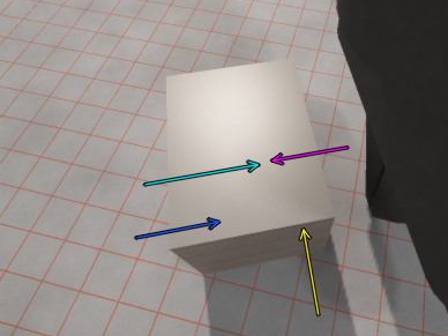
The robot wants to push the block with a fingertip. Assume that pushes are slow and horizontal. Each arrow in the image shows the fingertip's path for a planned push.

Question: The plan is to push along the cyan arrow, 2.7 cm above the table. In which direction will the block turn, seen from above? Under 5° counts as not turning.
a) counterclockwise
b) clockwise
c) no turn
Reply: c
